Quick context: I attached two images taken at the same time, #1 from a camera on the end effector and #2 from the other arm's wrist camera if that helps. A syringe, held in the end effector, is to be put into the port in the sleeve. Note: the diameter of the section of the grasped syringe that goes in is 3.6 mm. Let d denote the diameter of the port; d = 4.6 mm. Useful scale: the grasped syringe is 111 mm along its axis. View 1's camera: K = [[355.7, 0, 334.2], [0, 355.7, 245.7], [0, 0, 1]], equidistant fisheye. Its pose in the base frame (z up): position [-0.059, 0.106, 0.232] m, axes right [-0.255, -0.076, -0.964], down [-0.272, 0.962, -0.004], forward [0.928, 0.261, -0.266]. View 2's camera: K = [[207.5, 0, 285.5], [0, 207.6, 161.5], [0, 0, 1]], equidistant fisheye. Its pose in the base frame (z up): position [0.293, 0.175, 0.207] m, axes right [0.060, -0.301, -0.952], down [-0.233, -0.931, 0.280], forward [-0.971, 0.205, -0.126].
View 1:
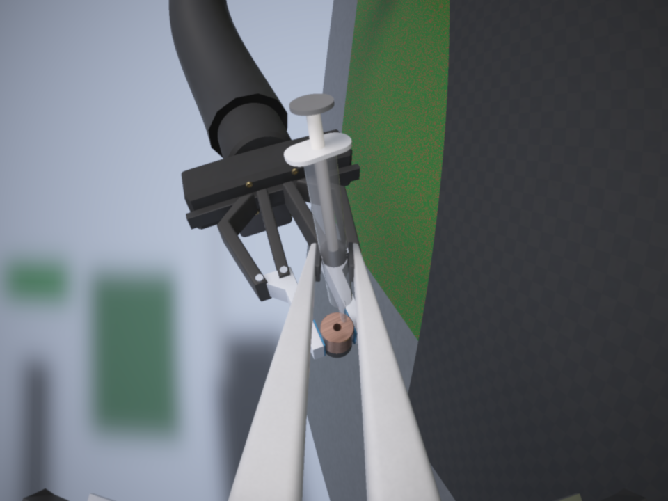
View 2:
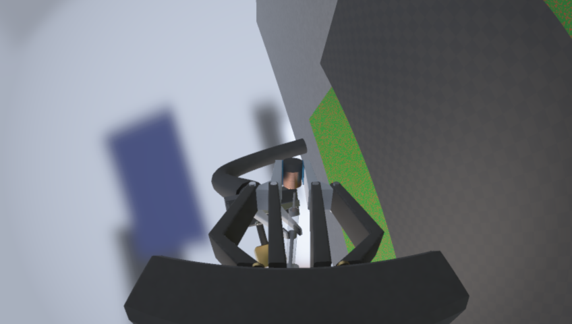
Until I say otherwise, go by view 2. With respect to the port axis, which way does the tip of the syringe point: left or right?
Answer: right
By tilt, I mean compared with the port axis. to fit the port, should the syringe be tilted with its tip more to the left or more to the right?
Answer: left
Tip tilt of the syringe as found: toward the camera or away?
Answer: As found, the tip is tilted 9° away from the camera.
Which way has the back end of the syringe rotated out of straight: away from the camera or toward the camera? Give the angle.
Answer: Toward the camera, 9°
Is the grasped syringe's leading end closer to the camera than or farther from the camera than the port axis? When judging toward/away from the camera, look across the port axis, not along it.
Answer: farther
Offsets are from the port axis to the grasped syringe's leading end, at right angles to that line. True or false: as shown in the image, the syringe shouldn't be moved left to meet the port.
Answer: False
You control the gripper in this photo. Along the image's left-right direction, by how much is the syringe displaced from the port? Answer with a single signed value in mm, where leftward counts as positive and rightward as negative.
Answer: -2.9 mm
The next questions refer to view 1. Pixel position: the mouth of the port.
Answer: (337, 327)
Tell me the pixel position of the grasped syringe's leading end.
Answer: (344, 320)
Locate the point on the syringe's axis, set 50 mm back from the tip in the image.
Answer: (333, 250)
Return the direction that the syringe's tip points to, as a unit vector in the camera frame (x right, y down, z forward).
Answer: [0.10, 0.70, 0.71]
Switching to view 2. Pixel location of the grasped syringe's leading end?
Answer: (295, 192)
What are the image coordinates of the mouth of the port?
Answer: (292, 184)
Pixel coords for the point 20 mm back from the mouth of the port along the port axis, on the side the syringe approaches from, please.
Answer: (292, 202)
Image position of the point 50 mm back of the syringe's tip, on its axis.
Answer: (292, 235)
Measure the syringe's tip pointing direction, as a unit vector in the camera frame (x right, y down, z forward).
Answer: [0.05, -0.97, -0.22]
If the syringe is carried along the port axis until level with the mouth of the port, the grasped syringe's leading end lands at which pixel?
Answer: (295, 183)
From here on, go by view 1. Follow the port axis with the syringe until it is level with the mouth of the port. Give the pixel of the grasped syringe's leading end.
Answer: (343, 327)
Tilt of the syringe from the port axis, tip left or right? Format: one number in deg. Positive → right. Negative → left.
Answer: 6
